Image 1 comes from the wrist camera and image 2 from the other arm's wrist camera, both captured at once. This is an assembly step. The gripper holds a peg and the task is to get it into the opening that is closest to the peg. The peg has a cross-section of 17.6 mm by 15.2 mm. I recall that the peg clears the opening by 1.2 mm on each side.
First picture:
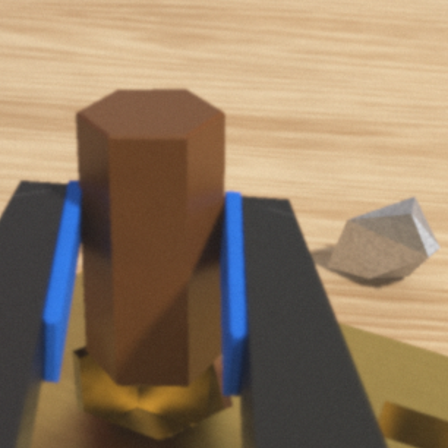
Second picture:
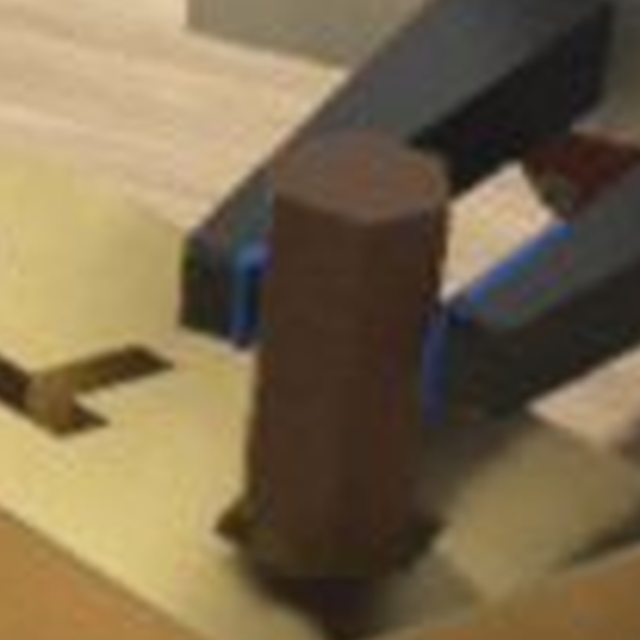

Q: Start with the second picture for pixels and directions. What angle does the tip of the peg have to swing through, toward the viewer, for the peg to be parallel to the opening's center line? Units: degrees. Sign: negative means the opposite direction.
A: 7
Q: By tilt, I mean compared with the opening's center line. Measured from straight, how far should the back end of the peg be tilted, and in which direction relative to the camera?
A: 7°, away from the camera
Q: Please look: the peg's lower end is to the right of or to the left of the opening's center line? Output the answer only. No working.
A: left
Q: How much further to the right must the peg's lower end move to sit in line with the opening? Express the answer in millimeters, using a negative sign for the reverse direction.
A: 0.7
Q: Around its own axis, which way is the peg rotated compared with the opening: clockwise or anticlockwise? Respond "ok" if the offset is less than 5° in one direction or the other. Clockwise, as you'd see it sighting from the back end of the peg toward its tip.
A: anticlockwise
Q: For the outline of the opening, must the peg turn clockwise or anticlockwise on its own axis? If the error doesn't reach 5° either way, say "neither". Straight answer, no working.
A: clockwise
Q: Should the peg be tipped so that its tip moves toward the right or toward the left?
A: Its tip should move toward the right.
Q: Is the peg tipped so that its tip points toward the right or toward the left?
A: Its tip points toward the left.
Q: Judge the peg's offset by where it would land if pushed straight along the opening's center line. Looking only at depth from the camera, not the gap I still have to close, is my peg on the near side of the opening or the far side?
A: It's on the near side.
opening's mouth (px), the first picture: (150, 377)
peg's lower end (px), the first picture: (154, 353)
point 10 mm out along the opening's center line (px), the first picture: (155, 315)
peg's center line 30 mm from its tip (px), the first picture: (150, 136)
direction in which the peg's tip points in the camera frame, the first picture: [0.03, 0.93, 0.38]
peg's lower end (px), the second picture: (325, 498)
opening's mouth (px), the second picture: (330, 526)
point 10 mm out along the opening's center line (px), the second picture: (338, 428)
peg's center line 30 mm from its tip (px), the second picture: (358, 209)
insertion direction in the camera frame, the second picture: [-0.08, 0.88, 0.47]
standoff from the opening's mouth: 3.2 mm
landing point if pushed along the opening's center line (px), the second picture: (322, 529)
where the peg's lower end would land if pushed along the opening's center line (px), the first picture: (153, 373)
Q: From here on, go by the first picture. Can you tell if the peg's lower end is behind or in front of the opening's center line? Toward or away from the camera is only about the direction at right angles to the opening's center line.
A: behind
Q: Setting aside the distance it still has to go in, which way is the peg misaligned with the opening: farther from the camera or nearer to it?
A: Farther
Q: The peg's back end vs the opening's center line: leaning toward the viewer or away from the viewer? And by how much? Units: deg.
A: away, 6°
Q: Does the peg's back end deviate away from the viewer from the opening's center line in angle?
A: yes
